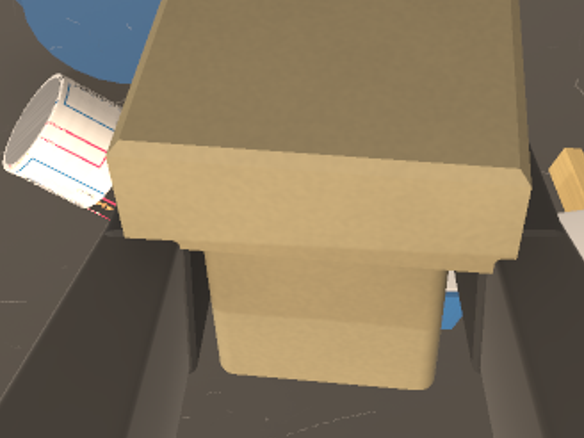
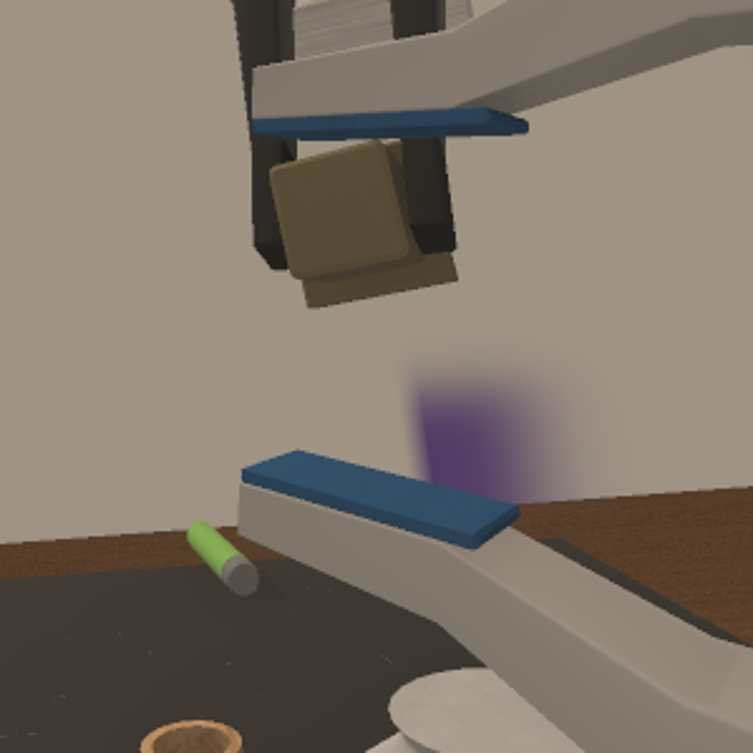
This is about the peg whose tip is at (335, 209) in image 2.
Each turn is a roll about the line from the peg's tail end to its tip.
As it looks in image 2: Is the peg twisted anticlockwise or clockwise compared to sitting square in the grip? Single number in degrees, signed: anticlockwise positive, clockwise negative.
5.5
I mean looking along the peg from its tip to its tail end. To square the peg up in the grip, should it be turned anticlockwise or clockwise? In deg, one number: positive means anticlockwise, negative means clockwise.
-5.5
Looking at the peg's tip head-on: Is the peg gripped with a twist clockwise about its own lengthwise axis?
no
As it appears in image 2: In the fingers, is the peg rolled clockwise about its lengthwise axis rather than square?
no
